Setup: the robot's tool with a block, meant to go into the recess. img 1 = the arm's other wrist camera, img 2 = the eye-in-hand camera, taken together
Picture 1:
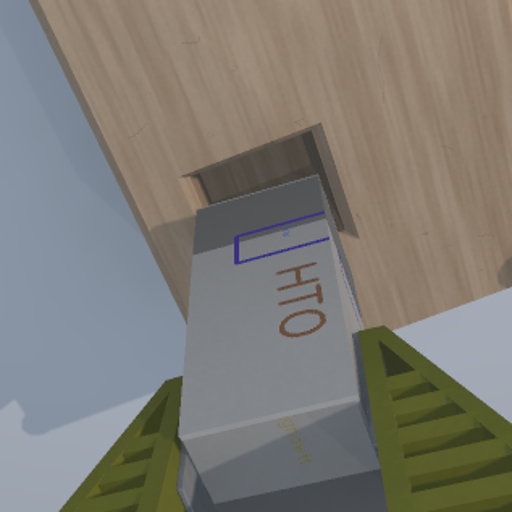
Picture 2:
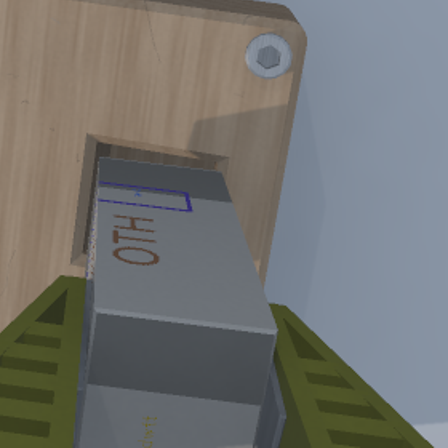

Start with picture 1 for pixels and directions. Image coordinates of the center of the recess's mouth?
(271, 209)
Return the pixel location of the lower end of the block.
(275, 241)
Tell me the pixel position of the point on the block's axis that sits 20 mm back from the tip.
(282, 331)
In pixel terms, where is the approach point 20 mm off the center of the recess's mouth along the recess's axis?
(303, 290)
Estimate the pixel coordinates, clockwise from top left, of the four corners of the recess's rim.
(191, 182), (314, 135), (347, 235), (233, 278)
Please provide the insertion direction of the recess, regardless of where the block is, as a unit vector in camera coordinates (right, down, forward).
[-0.12, -0.44, 0.89]
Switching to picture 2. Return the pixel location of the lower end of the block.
(151, 219)
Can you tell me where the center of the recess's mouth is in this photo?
(147, 212)
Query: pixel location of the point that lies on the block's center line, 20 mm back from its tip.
(159, 285)
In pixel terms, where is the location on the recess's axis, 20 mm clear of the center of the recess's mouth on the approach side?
(132, 262)
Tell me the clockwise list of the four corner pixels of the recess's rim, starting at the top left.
(95, 144), (217, 165), (199, 280), (80, 257)
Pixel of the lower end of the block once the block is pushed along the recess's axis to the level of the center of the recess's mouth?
(155, 205)
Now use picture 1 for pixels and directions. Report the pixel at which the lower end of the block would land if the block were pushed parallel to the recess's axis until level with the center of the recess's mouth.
(267, 219)
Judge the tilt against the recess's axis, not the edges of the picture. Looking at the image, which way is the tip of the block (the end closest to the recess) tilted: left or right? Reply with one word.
right
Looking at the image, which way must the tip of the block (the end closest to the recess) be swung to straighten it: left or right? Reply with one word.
left
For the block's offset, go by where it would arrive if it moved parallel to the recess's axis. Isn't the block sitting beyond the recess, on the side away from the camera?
Yes
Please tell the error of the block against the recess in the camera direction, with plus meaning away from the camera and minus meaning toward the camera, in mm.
+1.4 mm
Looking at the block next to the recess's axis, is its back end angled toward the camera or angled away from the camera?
Toward
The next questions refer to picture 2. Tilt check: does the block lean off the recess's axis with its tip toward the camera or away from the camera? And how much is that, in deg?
2.3 degrees toward
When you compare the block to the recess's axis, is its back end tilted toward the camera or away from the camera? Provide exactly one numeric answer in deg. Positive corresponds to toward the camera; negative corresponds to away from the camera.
-2.3
